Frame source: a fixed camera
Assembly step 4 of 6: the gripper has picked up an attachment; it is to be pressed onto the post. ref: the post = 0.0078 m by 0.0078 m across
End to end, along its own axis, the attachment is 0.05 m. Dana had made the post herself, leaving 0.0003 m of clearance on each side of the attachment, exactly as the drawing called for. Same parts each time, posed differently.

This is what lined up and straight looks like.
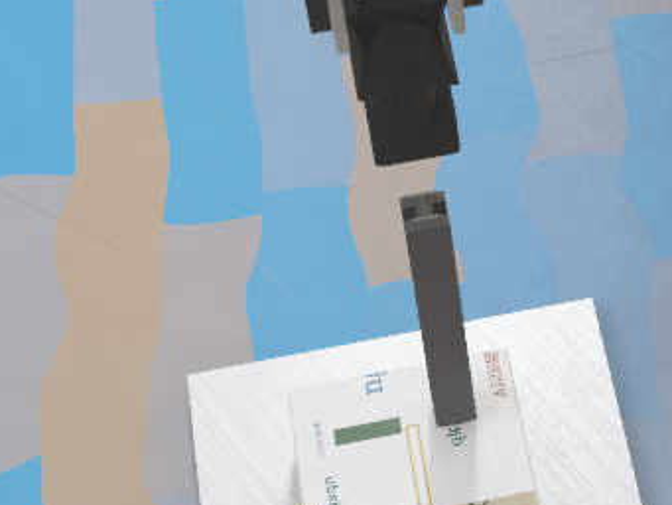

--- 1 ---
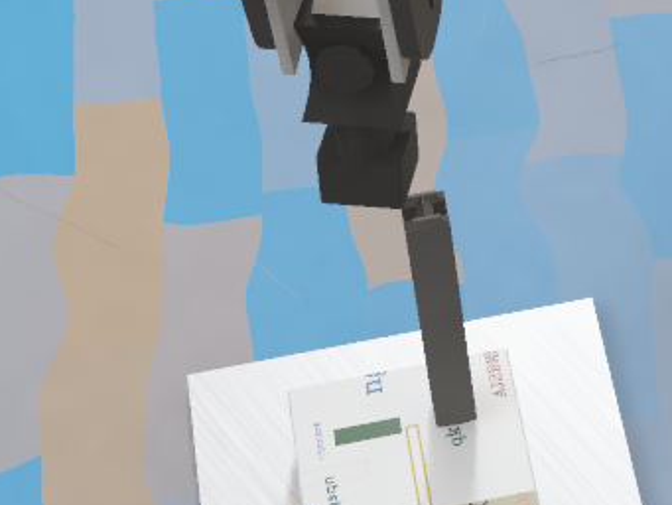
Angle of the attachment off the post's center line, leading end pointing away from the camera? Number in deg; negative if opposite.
-10
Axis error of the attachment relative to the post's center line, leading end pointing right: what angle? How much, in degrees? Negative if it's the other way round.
-3
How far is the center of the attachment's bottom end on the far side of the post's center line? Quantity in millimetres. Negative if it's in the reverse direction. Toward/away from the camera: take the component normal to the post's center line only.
-1.0
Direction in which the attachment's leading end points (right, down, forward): [-0.02, 0.80, 0.60]

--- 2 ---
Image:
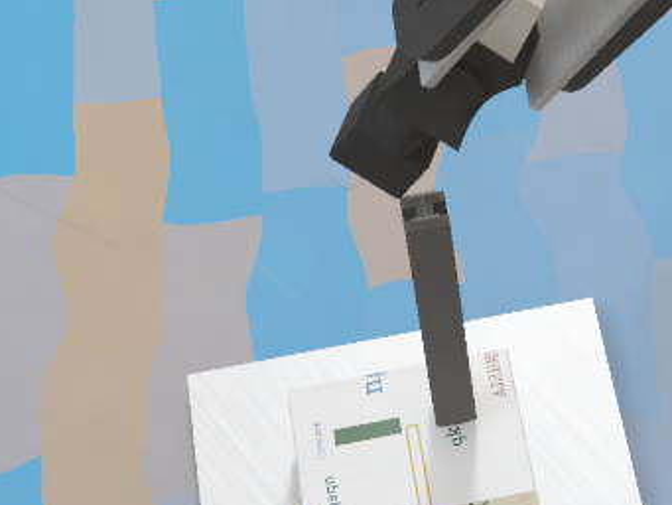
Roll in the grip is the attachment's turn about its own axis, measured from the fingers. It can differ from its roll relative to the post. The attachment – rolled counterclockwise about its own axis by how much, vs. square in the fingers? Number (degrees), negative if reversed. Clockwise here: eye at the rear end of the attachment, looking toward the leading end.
-26
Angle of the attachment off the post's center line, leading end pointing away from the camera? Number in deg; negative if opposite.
9
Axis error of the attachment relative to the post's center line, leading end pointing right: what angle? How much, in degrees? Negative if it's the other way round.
-33
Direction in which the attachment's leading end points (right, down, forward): [-0.57, 0.56, 0.60]

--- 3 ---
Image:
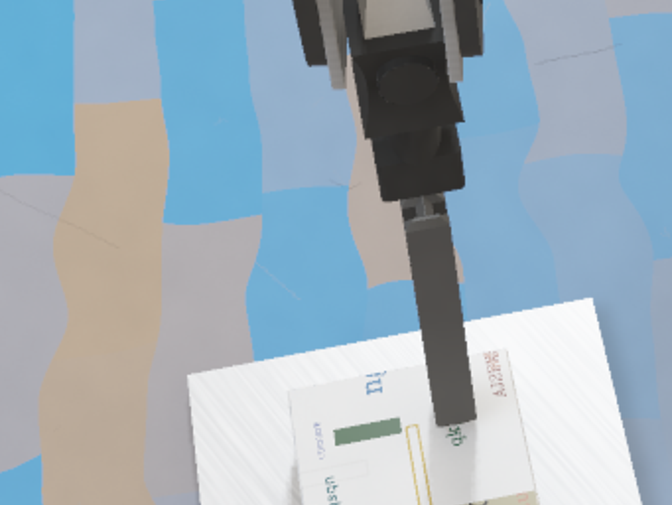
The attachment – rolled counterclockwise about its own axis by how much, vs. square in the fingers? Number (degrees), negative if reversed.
8
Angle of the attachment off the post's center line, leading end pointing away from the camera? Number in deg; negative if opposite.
0
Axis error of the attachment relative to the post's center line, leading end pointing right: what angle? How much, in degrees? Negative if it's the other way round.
0
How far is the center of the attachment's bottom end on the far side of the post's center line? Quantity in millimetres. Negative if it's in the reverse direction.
-0.2
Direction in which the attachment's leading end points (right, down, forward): [0.00, 0.69, 0.73]

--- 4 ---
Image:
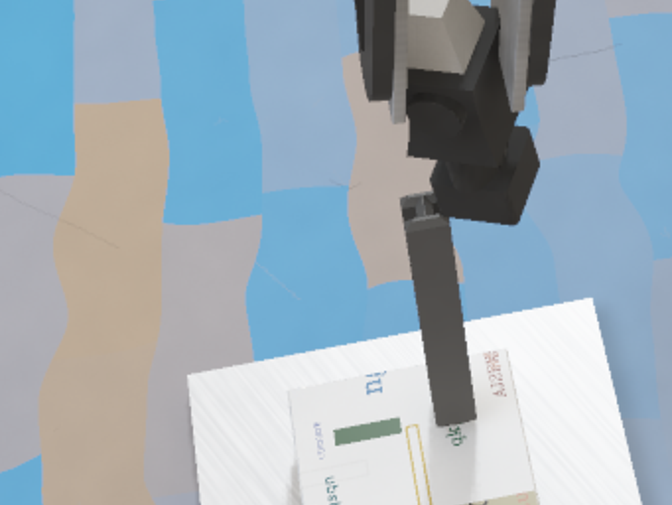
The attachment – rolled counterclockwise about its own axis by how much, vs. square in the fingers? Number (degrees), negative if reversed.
-28
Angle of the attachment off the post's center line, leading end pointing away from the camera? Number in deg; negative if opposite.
0
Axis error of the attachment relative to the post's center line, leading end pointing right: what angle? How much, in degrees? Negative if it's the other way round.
7
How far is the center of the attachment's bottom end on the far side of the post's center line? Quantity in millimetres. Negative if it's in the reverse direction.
0.4
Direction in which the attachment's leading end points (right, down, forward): [0.13, 0.66, 0.74]
